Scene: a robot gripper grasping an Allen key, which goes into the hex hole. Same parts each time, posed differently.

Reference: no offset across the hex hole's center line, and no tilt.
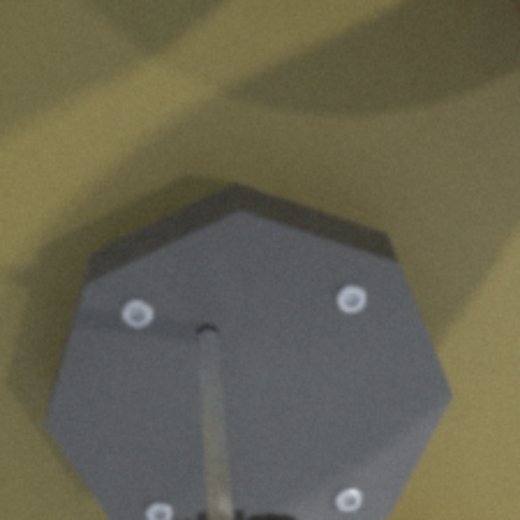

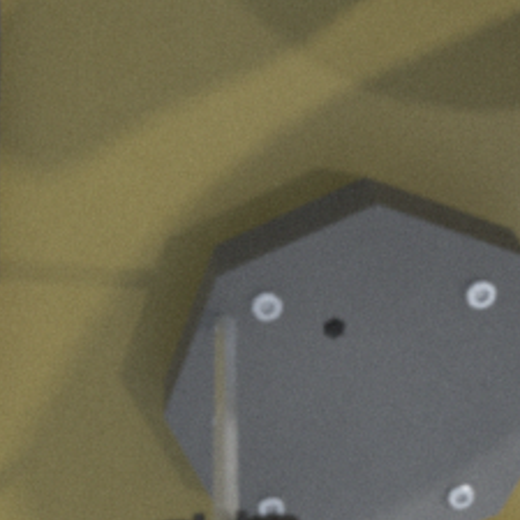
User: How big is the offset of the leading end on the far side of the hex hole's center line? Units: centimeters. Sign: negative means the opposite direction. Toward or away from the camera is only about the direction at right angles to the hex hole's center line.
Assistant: -0.43

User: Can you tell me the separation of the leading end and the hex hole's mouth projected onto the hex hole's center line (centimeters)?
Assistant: 0.02 cm

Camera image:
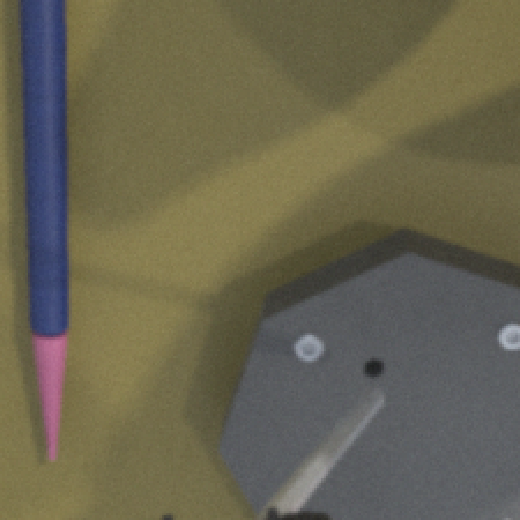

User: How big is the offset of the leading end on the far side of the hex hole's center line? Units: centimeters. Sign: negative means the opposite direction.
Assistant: -0.10

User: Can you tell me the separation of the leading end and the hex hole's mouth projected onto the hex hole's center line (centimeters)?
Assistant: 1.11 cm

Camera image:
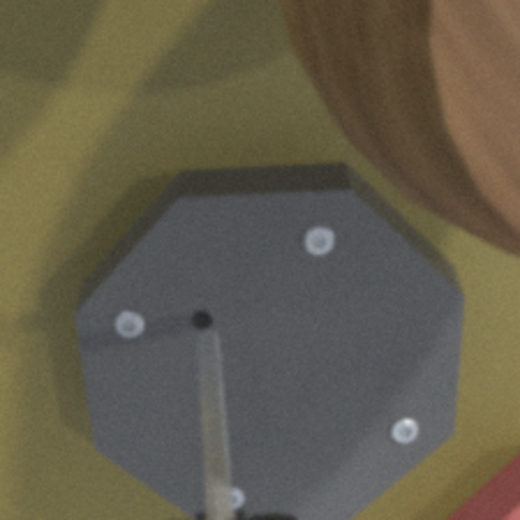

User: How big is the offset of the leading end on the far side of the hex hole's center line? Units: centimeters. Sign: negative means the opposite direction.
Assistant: -0.05

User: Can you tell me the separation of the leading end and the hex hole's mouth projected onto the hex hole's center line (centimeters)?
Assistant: 0.62 cm

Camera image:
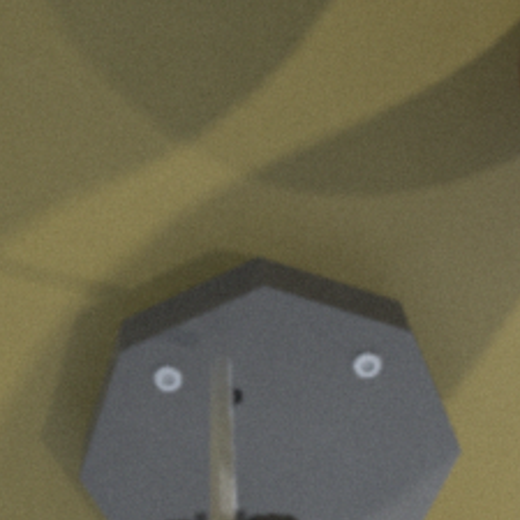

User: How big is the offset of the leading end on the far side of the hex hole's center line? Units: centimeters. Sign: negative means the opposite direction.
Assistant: -0.92

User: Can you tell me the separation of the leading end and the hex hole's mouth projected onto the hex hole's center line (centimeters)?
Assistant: 0.60 cm

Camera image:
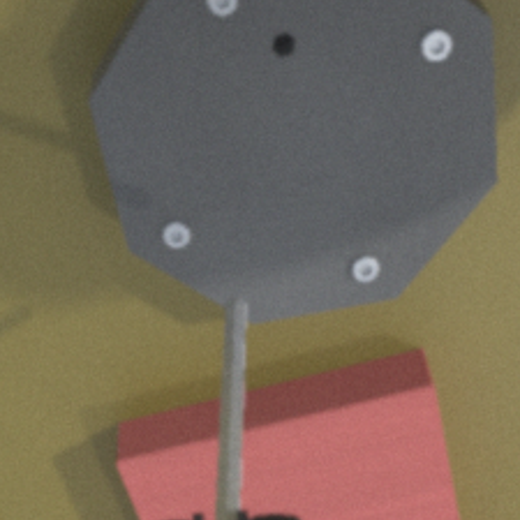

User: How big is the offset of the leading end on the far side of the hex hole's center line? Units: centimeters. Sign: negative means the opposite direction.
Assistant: +2.63

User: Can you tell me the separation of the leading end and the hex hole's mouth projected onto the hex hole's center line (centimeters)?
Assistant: 2.16 cm

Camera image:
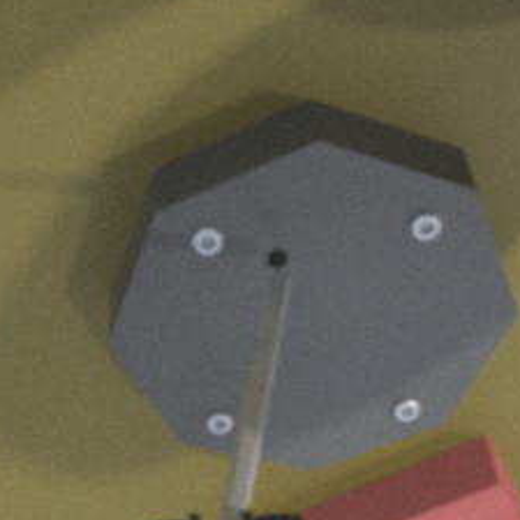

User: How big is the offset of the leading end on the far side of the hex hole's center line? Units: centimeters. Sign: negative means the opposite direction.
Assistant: -0.13

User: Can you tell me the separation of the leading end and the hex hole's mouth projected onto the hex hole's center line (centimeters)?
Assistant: 0.61 cm

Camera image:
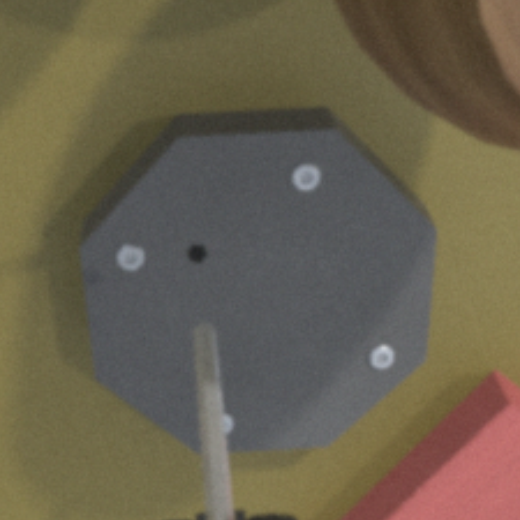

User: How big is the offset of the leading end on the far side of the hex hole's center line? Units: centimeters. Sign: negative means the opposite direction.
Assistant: 0.00

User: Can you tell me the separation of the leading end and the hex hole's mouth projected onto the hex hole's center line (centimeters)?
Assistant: 2.56 cm
